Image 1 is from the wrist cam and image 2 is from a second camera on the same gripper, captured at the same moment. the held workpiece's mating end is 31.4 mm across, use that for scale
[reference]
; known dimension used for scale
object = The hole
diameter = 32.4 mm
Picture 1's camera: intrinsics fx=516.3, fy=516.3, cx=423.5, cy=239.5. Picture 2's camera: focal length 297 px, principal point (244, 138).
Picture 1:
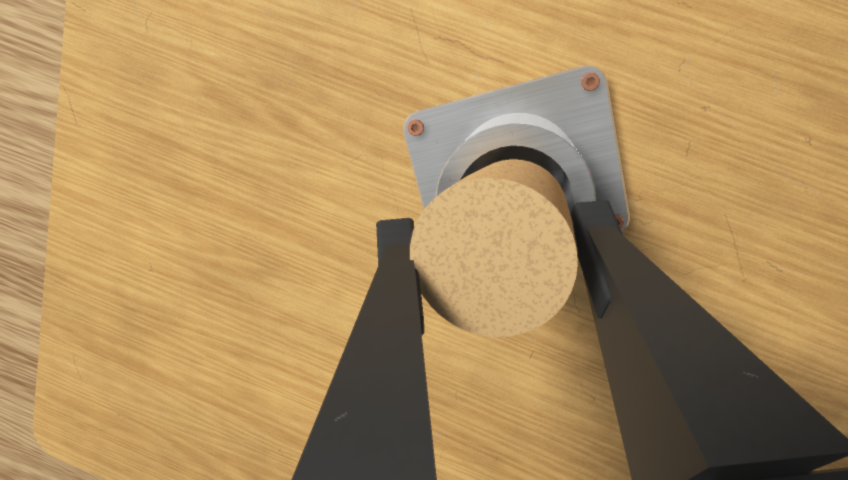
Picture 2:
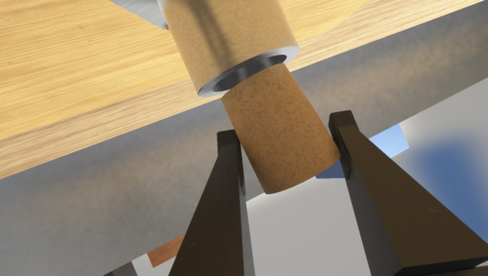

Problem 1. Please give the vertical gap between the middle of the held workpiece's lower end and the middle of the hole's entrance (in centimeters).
0.37 cm

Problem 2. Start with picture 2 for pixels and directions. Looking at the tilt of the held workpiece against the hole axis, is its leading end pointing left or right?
Left

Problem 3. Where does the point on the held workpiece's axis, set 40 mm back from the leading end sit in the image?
(301, 171)

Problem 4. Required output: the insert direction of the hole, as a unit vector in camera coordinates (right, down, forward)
[-0.40, -0.92, 0.01]

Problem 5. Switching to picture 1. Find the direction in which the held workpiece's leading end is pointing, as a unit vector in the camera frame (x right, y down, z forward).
[0.27, -0.29, 0.92]

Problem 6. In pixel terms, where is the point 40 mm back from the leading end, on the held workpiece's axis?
(490, 260)

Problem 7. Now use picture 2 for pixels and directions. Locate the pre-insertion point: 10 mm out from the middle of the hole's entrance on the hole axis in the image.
(259, 97)

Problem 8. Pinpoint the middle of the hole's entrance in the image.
(249, 74)

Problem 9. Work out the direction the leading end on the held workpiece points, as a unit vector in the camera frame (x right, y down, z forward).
[-0.48, -0.88, 0.01]

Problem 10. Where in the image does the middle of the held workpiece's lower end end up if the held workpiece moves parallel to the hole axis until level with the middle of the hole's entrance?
(248, 74)

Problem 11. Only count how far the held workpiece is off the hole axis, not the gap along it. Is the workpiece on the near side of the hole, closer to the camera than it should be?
Yes

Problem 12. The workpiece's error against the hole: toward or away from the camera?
Toward

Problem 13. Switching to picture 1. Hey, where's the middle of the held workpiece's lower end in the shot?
(513, 211)

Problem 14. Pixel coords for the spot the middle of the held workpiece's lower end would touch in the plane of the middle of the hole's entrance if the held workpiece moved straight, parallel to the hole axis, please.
(513, 208)

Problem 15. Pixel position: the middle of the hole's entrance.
(513, 204)

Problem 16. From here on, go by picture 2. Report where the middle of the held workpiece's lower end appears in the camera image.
(252, 82)

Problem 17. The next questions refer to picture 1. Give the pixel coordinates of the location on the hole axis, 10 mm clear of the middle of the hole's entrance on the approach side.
(512, 213)
